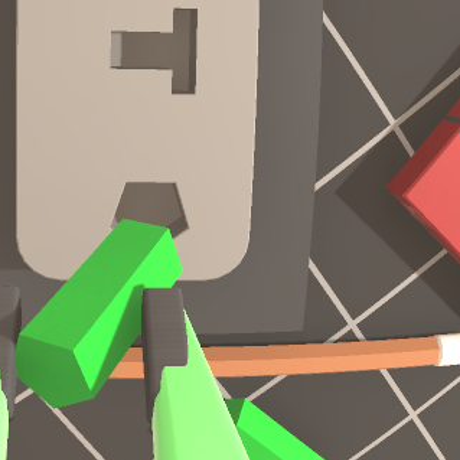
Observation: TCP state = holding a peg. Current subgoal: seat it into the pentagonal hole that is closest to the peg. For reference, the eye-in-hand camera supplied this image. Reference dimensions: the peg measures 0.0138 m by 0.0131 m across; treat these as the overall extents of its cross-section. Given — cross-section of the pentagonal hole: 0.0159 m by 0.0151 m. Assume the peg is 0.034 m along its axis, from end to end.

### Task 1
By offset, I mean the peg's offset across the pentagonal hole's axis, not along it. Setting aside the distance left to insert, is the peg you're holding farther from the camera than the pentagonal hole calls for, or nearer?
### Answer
Farther

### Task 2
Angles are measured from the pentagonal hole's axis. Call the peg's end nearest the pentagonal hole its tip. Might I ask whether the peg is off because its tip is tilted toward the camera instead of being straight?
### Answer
Yes

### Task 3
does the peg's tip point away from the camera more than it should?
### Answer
no

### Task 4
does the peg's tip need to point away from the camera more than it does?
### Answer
yes

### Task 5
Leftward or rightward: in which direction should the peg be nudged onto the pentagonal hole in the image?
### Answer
Rightward

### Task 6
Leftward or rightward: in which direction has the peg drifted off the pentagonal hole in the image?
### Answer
Leftward

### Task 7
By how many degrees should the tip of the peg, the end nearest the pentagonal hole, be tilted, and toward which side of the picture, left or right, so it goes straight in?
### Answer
32° to the left
